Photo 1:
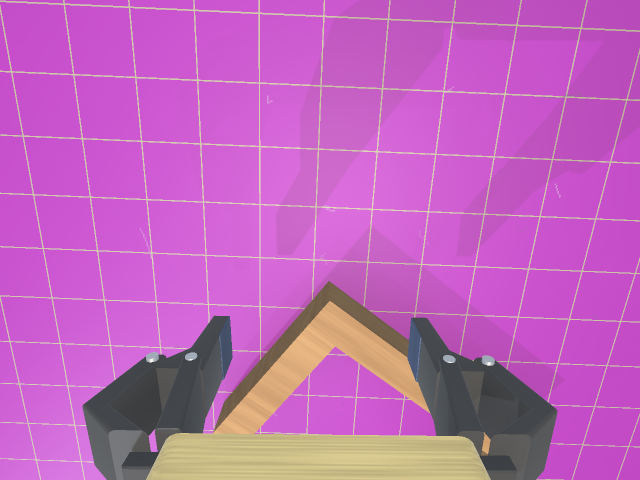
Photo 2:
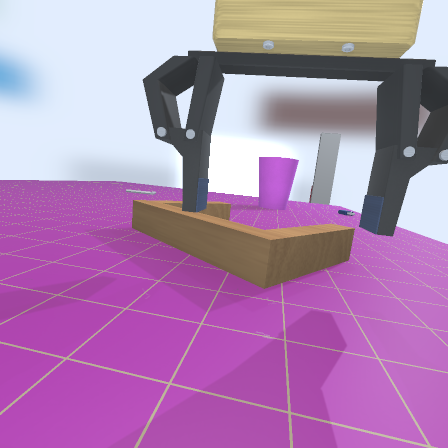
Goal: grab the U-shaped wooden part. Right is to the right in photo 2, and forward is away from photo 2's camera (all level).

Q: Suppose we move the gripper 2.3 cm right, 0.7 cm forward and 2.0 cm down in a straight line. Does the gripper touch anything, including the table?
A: Yes
